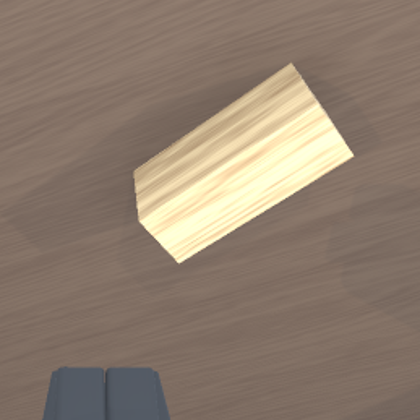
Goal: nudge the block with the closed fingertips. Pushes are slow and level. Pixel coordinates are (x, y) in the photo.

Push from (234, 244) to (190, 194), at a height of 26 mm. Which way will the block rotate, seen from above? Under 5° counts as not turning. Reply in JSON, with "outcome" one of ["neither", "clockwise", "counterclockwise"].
{"outcome": "clockwise"}
